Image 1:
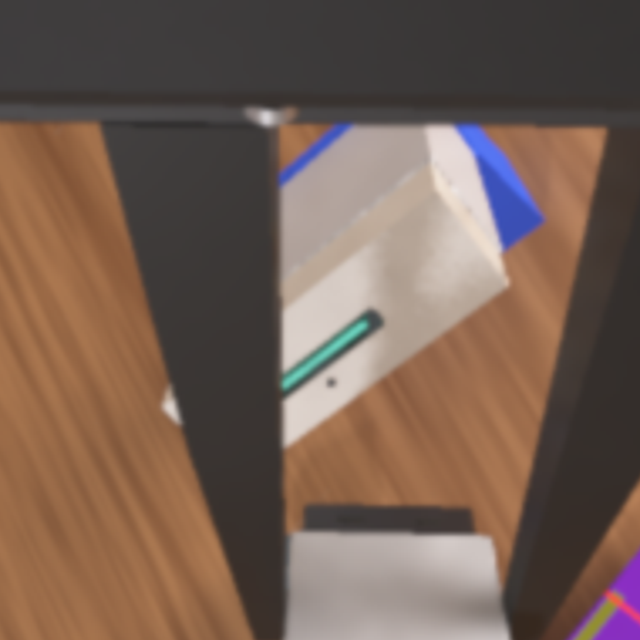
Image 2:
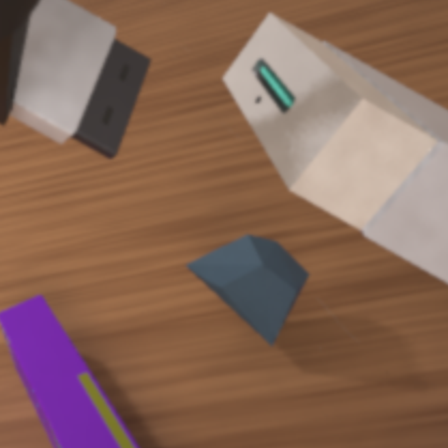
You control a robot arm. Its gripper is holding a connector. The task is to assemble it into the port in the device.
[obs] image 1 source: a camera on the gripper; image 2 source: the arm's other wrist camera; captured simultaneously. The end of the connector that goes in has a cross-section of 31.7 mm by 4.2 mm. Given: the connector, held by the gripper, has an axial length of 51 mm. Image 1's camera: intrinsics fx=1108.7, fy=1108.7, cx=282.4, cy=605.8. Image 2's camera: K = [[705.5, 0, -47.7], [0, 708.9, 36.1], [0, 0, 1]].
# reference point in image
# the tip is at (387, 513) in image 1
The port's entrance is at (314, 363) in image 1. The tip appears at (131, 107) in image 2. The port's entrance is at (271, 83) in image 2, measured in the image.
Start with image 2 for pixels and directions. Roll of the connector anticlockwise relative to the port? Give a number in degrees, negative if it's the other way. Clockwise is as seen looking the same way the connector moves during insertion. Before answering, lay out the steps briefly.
Across its tip, its midline runs from (112, 159) to (149, 60)
Matched to the port, that would run from (136, 132) to (127, 86)
So it's rolled about 40° clockwise
Answer: -40

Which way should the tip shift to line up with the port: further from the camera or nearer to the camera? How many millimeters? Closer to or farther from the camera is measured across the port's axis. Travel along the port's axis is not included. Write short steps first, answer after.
Image 2: tip at (131, 107), port at (271, 83)
Image 1: tip at (387, 513), port at (314, 363)
Let g be the gap along the axis, d the offset away from image 2's camera, and s the offset downward in image 2
s ≈ 22.5 mm
In image 2 it looks 24.8 mm out along the axis: 0.93 g + 0.38 d - 0.02 s = 24.8
In image 1 it looks 15.1 mm across the axis (right is positive): -0.57 d + 0.82 s = 15.1
Solving: g = 24.7 mm, d = 5.9 mm
Answer: Nearer, 5.9 mm

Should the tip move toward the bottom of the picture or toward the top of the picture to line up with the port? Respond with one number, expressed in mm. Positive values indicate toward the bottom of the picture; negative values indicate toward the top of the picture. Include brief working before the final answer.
Tip at (131, 107), port at (271, 83)
Gap along the axis ≈ 25.0 mm
Pushed straight in, it lands at (216, 155)
Its miss has a component of 89.9 px toward the bottom of the picture
Scale that way ≈ 4.0 px/mm
Offset = 89.9 / 4.0 = 22.5 mm
Answer: -22.5
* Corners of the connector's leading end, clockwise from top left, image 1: (303, 502), (473, 506), (471, 524), (303, 520)
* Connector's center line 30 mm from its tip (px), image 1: (393, 613)
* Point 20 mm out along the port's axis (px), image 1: (312, 413)
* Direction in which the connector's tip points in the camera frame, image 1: [0.04, -0.62, 0.79]
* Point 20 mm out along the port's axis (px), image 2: (200, 43)
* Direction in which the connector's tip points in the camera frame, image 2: [0.87, 0.49, -0.01]
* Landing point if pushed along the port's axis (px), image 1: (384, 446)

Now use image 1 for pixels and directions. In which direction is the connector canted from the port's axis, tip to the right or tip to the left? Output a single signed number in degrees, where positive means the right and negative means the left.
0

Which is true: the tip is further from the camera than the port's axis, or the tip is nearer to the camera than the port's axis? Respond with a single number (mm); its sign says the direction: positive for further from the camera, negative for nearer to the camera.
18.7

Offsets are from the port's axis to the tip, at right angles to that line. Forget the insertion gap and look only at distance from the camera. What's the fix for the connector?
Move it toward the camera.
